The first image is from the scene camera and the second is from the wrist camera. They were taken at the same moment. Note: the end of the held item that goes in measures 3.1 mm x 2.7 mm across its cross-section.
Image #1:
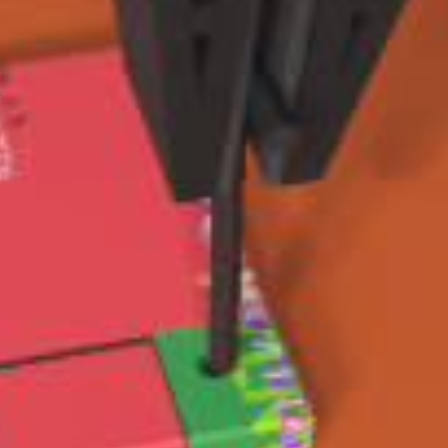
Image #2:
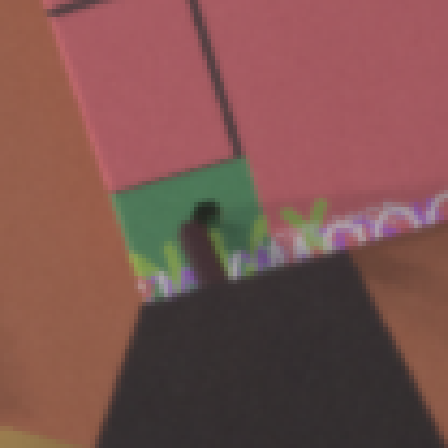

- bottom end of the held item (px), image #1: (223, 366)
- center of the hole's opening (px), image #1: (213, 364)
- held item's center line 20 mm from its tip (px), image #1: (227, 216)
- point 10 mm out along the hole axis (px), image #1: (221, 300)
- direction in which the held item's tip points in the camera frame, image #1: [0.02, 0.67, 0.75]
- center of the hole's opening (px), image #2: (208, 216)
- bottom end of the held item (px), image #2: (191, 231)
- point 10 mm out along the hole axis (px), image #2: (215, 257)
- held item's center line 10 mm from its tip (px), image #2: (207, 268)
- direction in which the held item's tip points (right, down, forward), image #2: [-0.07, -0.41, 0.91]
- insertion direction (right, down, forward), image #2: [0.02, -0.47, 0.88]
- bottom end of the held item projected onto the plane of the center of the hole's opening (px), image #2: (190, 223)
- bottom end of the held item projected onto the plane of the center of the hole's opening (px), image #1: (221, 378)

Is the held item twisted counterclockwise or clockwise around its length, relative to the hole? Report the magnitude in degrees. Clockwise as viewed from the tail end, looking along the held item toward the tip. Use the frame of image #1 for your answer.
Unclear from this view: somewhere between 8 degrees clockwise and 27 degrees counterclockwise. I'd look again from closer, or from another side.

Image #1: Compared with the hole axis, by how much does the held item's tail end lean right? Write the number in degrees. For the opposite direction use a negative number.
-4

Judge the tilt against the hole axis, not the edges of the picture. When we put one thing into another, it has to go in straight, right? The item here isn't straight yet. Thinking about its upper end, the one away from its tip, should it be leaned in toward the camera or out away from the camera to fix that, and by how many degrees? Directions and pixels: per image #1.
In toward the camera, 5 degrees.

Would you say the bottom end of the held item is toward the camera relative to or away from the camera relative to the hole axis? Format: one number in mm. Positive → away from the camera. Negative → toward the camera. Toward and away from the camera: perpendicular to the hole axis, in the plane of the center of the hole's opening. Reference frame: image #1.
-2

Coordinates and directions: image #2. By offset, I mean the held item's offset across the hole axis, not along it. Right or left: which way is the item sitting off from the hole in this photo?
left
